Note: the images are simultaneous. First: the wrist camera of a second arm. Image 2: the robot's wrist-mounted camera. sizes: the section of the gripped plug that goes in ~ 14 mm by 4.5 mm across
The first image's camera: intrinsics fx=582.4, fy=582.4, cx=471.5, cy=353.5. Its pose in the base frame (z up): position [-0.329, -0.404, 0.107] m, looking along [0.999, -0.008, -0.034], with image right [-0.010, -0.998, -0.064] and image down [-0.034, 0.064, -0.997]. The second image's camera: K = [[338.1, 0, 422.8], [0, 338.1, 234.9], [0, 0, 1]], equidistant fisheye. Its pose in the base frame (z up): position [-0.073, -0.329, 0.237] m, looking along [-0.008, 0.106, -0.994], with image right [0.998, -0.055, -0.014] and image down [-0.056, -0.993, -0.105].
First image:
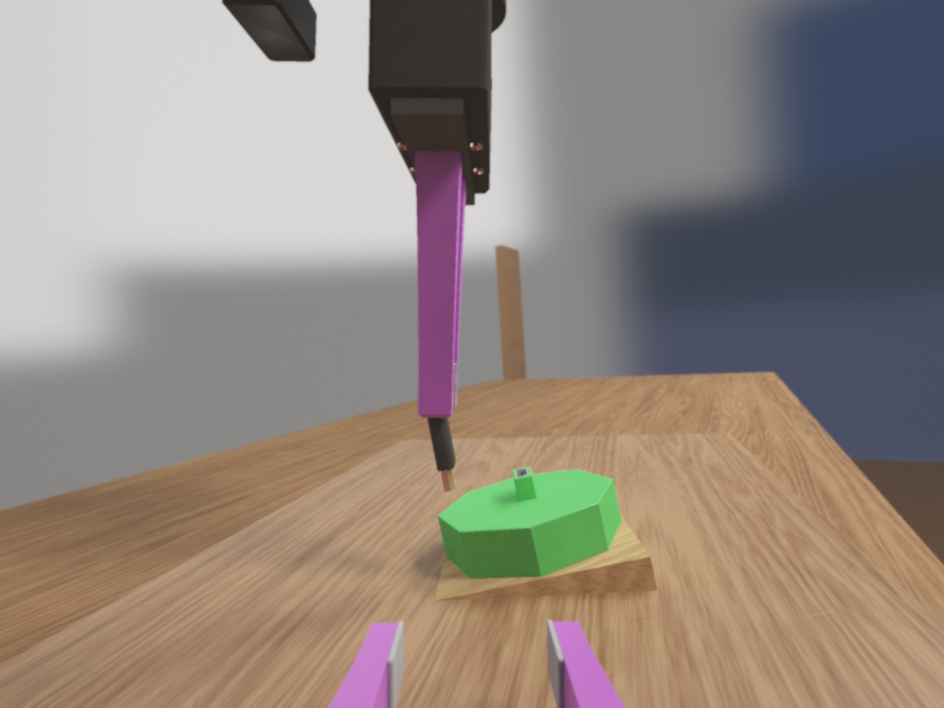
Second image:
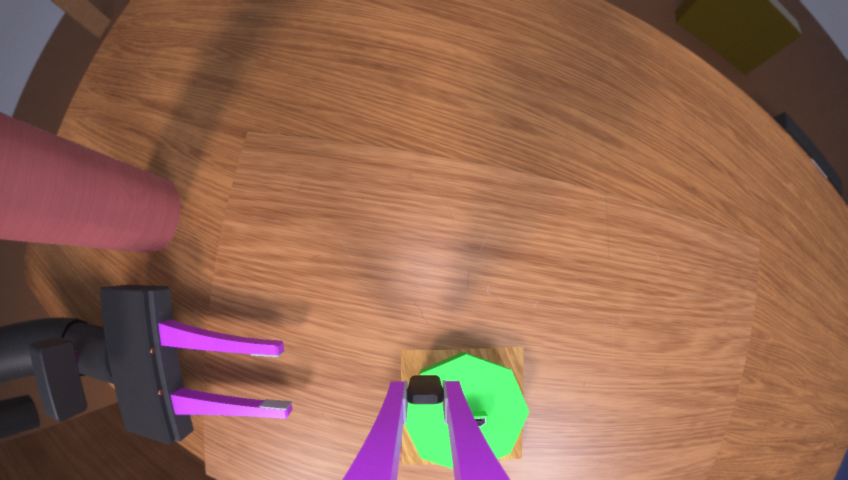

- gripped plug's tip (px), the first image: (451, 487)
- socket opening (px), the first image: (521, 472)
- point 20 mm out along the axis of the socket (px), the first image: (512, 432)
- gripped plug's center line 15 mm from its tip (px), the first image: (444, 453)
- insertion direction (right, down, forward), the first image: [0.22, 0.98, 0.03]
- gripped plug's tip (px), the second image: (425, 378)
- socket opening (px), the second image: (473, 422)
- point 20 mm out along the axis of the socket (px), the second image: (478, 432)
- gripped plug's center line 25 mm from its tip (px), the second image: (425, 387)
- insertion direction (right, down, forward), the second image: [0.02, 0.26, 0.97]
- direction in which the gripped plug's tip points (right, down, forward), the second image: [0.00, 0.23, 0.97]
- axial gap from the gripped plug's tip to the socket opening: 7.6 mm
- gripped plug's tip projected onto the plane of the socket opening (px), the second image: (425, 376)
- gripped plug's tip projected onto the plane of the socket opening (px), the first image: (454, 504)
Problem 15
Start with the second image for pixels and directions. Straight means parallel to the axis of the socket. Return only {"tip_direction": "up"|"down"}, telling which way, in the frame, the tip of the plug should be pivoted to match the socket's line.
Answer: {"tip_direction": "down"}
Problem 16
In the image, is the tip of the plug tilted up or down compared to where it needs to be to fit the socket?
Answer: up
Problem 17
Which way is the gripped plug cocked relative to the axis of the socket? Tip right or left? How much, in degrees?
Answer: left, 1°
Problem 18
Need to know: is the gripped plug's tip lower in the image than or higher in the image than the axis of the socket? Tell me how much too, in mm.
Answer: higher, 30.9 mm
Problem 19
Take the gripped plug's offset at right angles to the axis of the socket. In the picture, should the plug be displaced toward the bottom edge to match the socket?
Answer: Yes
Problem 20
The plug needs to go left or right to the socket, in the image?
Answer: Right
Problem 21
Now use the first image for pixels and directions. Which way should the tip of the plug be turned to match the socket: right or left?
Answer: Right
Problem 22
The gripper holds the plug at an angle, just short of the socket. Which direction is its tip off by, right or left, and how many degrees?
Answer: Left, 2 degrees
